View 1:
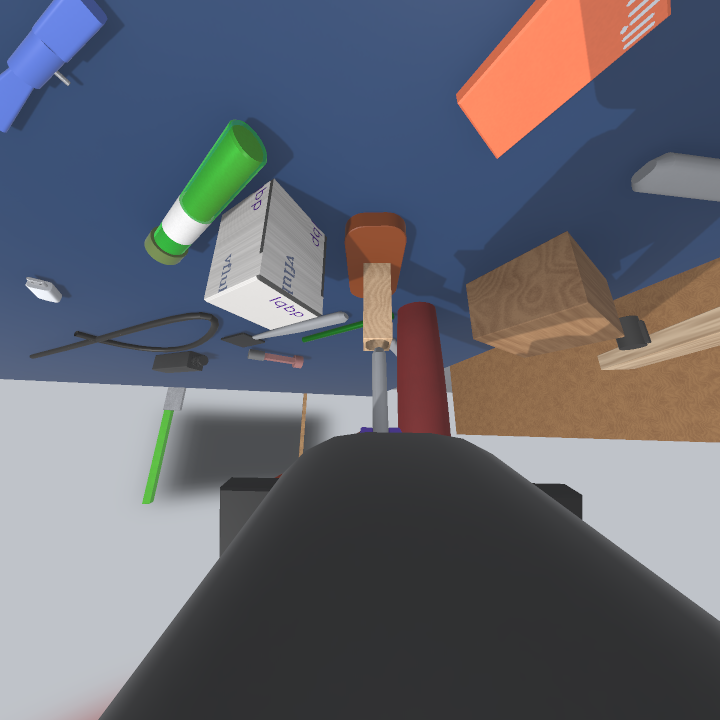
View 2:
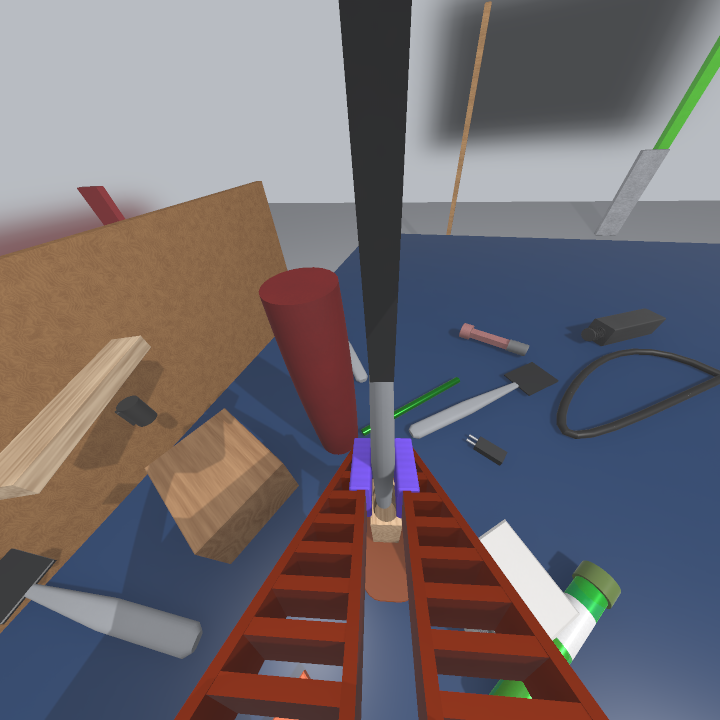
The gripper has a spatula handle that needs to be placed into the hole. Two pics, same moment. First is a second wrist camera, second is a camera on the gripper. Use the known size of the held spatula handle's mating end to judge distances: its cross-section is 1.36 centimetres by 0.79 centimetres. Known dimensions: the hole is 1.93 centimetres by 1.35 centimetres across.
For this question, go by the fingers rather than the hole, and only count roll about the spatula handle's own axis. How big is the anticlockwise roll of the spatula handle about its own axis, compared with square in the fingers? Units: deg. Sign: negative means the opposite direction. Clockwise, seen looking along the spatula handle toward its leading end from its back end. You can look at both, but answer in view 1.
0

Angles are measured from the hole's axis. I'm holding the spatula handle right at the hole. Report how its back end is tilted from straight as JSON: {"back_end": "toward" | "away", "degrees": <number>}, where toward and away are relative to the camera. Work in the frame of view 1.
{"back_end": "toward", "degrees": 4}

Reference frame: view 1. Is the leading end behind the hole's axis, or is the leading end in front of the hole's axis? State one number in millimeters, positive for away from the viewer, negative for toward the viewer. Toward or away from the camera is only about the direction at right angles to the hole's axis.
+2

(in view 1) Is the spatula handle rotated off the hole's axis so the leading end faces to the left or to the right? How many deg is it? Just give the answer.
0°

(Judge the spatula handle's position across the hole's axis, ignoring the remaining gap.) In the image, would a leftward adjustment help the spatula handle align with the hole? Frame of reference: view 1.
Yes

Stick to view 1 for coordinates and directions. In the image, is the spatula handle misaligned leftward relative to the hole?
No
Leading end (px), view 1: (378, 349)
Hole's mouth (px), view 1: (377, 345)
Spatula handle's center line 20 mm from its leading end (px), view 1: (379, 382)
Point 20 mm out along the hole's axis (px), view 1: (377, 379)
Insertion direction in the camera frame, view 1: [0.01, -0.96, 0.28]
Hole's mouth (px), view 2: (385, 500)
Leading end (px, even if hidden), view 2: (383, 495)
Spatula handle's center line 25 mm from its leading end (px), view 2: (383, 482)
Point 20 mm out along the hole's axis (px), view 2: (385, 487)
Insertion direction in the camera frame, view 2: [0.07, 0.71, 0.70]
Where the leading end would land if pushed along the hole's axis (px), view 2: (383, 496)
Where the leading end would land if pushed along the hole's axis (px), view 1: (378, 346)
